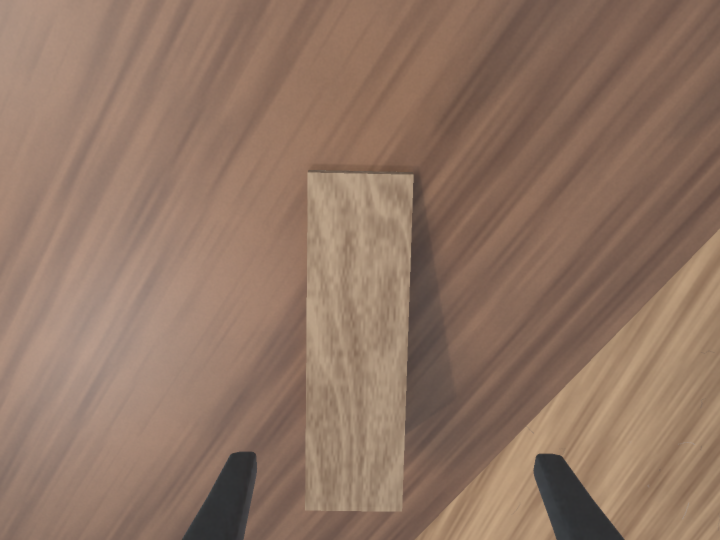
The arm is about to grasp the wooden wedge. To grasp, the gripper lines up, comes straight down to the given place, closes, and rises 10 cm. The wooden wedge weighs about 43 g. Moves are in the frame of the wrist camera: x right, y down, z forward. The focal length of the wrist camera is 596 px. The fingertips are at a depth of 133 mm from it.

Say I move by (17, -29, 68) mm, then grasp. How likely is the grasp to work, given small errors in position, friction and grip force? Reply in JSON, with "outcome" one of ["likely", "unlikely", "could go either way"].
{"outcome": "unlikely"}
